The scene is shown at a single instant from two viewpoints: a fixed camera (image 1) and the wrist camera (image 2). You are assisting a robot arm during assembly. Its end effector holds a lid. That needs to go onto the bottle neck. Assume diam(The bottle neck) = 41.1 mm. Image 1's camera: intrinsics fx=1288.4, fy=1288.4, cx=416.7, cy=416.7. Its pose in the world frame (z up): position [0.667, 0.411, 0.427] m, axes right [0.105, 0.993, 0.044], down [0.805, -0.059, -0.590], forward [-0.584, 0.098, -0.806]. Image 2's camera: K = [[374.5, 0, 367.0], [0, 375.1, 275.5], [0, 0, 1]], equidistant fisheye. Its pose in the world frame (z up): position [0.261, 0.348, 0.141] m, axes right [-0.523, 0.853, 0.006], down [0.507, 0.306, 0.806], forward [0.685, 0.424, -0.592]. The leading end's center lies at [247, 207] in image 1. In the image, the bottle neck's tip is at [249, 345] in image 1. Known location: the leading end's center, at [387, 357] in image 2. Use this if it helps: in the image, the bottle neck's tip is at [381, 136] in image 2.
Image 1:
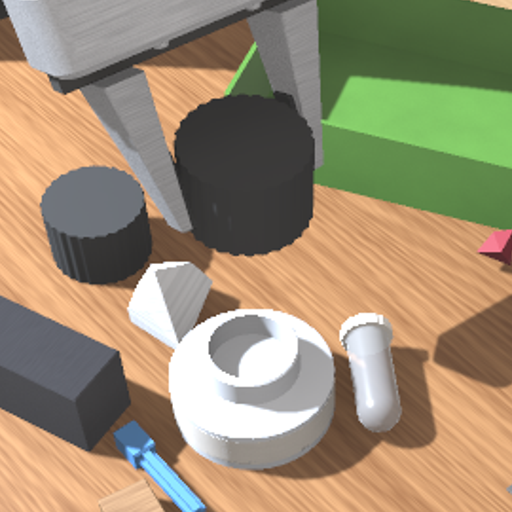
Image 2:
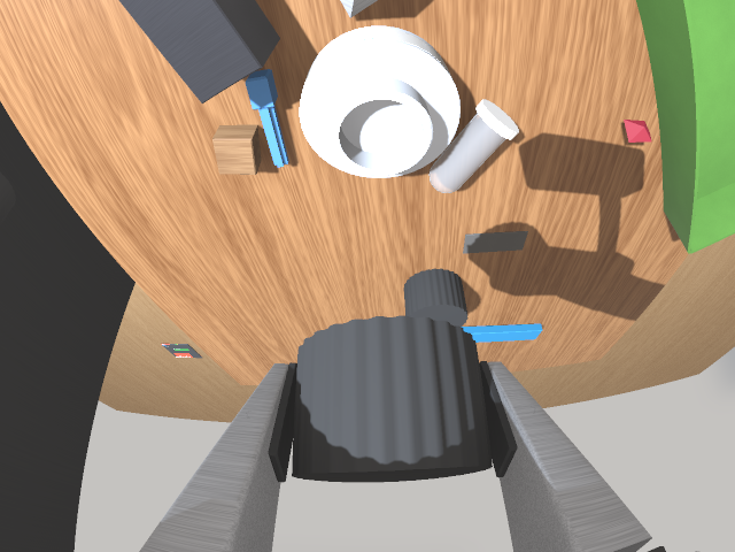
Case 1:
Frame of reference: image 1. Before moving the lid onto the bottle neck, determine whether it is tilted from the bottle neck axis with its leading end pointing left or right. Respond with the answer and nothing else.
left
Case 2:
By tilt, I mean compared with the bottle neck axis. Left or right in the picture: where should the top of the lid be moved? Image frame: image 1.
Left
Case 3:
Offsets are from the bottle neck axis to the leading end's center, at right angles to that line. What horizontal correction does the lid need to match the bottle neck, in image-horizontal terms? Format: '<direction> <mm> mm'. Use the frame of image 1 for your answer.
left 3.9 mm
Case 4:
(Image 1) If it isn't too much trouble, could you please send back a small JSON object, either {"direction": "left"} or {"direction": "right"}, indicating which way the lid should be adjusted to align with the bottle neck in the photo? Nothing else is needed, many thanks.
{"direction": "left"}
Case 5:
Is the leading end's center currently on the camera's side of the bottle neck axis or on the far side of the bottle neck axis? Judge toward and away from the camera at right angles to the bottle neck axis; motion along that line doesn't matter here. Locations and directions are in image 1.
camera's side
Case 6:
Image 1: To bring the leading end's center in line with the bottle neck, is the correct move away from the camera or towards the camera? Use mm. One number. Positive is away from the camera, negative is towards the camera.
+8.7
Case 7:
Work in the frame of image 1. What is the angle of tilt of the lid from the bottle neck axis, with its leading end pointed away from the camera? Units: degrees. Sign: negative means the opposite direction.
+1.5
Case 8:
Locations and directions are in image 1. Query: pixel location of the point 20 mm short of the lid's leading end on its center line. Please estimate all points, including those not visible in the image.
[245, 165]
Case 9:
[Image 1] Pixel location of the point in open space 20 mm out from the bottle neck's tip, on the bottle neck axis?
[246, 314]
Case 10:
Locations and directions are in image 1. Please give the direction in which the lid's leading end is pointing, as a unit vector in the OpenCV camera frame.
[-0.08, 0.57, 0.82]
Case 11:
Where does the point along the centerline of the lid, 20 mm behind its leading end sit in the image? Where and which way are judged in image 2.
[390, 432]
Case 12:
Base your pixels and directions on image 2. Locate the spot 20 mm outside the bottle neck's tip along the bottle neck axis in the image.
[383, 167]
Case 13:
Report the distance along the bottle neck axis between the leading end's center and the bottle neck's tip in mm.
87.0 mm
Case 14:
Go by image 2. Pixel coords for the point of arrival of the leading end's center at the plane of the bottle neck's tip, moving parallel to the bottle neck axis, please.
[379, 156]
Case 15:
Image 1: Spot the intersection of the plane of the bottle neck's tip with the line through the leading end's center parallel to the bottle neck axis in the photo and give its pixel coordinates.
[260, 361]
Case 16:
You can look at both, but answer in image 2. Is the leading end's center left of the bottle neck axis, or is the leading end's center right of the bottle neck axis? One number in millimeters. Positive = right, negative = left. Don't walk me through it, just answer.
-1.5
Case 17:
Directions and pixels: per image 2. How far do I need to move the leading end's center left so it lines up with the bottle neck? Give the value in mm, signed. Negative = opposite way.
-1.5
